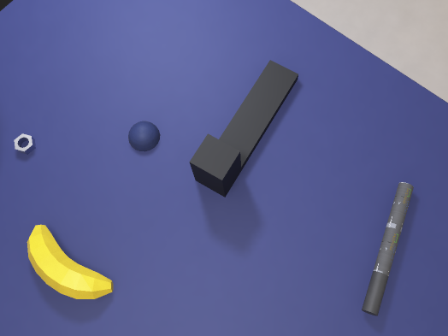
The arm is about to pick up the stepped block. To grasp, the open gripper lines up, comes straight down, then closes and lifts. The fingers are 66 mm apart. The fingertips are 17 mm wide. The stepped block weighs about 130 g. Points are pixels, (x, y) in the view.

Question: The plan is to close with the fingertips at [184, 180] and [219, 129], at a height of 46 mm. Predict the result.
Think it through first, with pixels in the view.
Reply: Way in: clear.
The fingers overlap it by 17 mm from their tips.
Width at the pads: 34 mm
Once gripped, the pads press on it head-on.
Weight: about 130 g
Center of mass: [234, 142], 39 mm horizontally from the middle of where it's gripped
The pads can hold that.
Answer: It's held firmly, and lifts cleanly.
